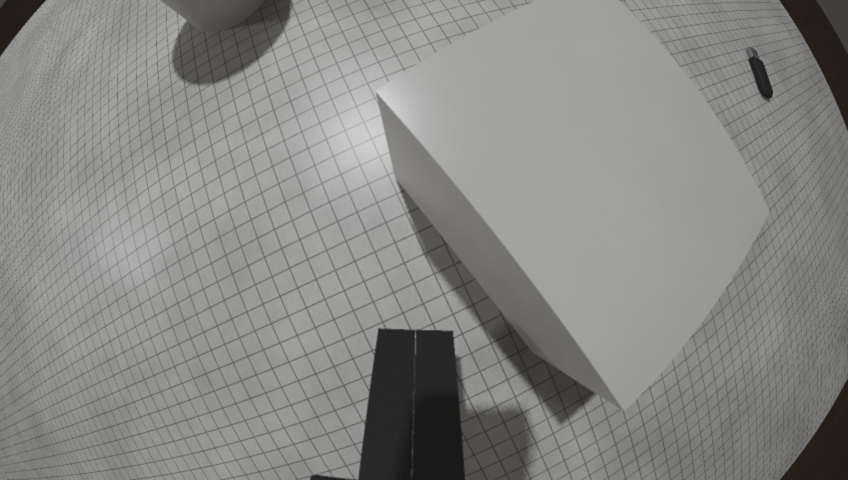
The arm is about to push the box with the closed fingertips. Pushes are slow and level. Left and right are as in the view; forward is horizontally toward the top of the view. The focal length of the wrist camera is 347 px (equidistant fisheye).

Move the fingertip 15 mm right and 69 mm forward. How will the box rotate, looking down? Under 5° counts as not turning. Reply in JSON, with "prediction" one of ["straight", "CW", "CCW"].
{"prediction": "CW"}
